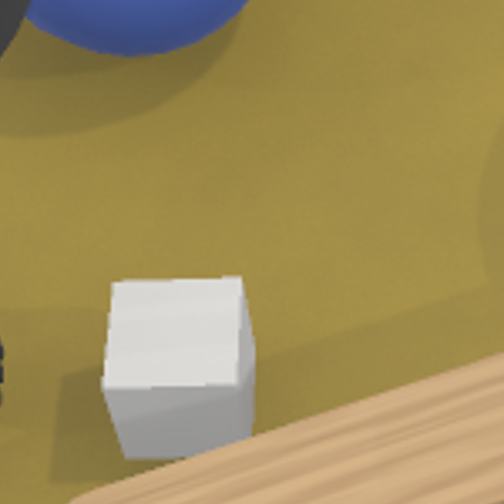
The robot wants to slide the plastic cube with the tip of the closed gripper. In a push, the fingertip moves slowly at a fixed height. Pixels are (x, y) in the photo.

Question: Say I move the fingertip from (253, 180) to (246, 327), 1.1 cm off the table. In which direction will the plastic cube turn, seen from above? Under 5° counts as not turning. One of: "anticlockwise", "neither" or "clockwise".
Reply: clockwise
